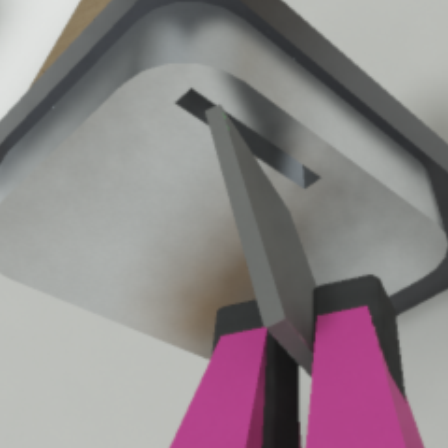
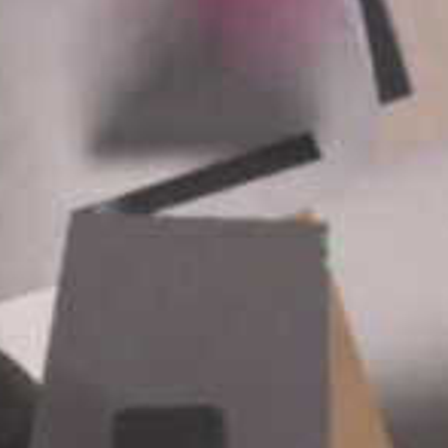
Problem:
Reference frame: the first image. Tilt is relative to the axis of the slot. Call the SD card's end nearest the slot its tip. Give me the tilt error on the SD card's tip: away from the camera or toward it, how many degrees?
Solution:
Away from the camera, 2°
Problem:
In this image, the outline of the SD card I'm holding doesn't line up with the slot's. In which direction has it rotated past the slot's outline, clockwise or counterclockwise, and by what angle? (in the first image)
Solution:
Clockwise, 23°.
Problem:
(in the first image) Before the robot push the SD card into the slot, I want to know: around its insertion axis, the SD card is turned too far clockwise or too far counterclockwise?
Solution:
Too far clockwise
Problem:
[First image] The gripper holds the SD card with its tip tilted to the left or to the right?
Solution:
The tip is tilted to the left.
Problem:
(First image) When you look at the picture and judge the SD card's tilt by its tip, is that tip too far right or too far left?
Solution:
The tip is too far left.
